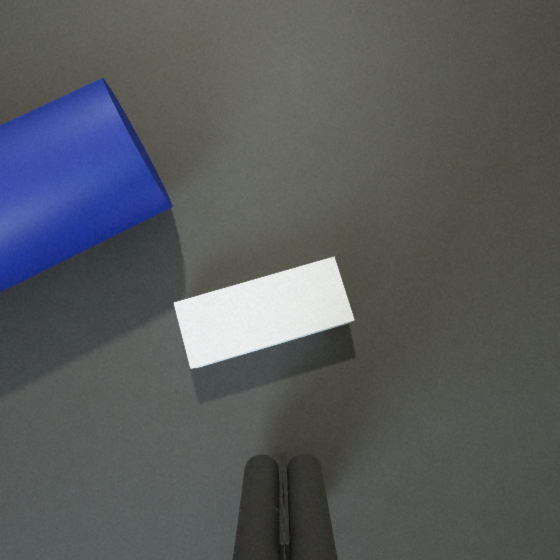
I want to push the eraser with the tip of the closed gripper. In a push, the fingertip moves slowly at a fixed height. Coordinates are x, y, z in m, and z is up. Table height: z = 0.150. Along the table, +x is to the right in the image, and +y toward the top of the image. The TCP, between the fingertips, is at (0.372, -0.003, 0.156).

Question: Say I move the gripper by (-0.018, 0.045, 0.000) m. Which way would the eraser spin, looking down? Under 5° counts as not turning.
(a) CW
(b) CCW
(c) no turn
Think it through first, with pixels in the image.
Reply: The push goes from (283, 489) to (225, 333).
In the image, it goes mostly up.
The center of mass is at (264, 313).
The push's line passes left of the center of mass.
Pushing up, left of the center of mass, turns it clockwise.
Answer: a

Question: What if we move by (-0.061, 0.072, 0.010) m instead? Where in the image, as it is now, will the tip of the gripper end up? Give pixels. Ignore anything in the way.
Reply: (75, 238)

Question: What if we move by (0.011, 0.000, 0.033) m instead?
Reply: (331, 529)
